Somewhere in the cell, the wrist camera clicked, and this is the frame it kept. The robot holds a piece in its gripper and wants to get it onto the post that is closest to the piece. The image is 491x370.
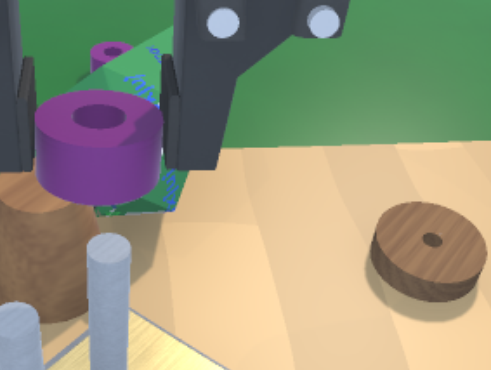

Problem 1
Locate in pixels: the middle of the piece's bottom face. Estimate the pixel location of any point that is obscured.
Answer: (97, 172)

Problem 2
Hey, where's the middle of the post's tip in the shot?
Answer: (108, 247)

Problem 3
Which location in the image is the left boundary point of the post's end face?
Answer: (86, 248)

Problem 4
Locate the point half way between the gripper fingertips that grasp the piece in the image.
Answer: (98, 146)

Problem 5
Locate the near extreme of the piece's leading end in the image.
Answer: (97, 206)

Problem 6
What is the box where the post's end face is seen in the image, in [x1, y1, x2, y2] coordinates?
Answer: [86, 233, 130, 263]

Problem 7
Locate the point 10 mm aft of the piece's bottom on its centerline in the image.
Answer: (98, 121)

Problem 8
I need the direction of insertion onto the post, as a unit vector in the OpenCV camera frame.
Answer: [0.03, 0.84, 0.54]

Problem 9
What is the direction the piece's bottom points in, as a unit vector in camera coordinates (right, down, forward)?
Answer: [-0.01, 0.90, 0.43]

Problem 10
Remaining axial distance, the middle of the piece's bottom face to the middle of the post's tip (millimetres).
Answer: 23.2 mm

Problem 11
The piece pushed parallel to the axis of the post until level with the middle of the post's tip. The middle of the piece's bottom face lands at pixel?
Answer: (99, 265)

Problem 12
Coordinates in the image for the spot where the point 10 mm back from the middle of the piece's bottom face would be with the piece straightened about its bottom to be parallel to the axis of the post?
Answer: (97, 125)

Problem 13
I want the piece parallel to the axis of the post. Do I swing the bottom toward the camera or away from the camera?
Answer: away

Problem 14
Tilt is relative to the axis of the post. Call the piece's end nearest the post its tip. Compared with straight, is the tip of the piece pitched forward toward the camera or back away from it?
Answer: The tip is pitched forward toward the camera.

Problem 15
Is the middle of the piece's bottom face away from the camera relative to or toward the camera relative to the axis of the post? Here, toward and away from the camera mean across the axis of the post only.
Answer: toward

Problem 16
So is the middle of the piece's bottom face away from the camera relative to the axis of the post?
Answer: no

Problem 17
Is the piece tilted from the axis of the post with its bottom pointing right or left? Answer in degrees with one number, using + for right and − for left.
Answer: -2

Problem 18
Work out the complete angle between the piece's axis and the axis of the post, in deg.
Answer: 7
